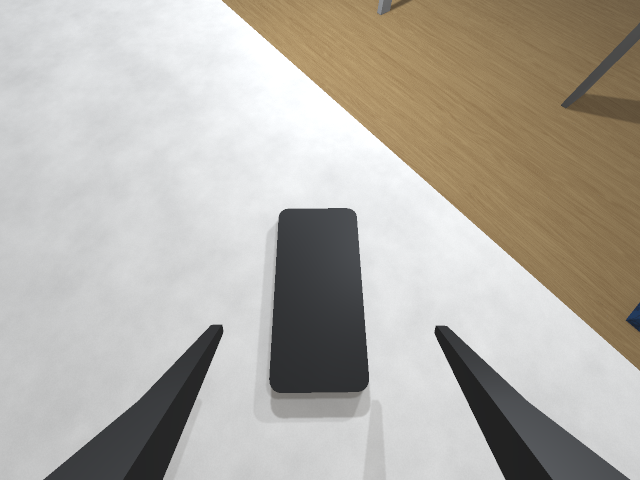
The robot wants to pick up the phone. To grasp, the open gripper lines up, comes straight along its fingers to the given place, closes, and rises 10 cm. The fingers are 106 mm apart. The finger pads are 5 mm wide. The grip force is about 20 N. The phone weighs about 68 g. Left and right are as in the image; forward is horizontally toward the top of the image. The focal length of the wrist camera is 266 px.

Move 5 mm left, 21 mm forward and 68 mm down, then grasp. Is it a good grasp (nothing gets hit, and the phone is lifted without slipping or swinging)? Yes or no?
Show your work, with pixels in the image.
Open fingertips: (249, 307) and (387, 308)
Their height above the table: 8 mm
Way in: clear.
The fingers overlap it by 3 mm from their tips.
Width at the pads: 68 mm
Once gripped, the pads press on it head-on.
Weight: about 68 g
Center of mass: (318, 289)
The pads can hold that.
Answer: Yes

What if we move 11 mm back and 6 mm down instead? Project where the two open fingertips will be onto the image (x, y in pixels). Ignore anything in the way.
(223, 353) and (433, 353)

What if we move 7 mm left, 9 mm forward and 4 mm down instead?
(215, 310) and (416, 311)

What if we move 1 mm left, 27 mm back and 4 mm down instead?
(216, 388) and (439, 389)

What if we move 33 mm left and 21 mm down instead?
(176, 331) and (362, 332)

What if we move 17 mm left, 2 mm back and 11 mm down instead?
(197, 334) and (395, 335)

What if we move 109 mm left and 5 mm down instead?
(15, 328) and (220, 329)
